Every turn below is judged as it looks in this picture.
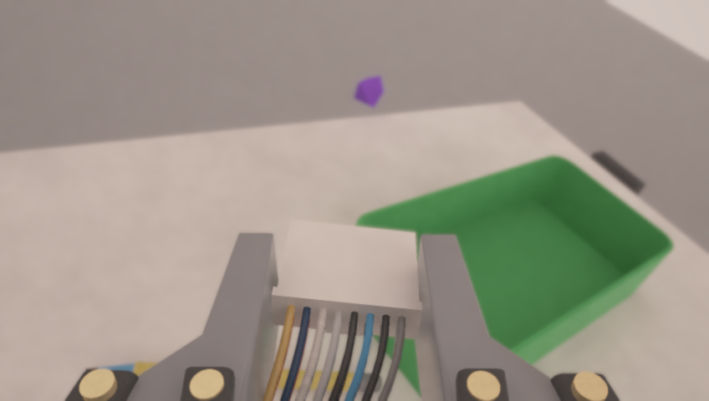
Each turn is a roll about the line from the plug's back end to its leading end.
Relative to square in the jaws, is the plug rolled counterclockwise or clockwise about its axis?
clockwise
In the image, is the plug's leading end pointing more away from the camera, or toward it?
away
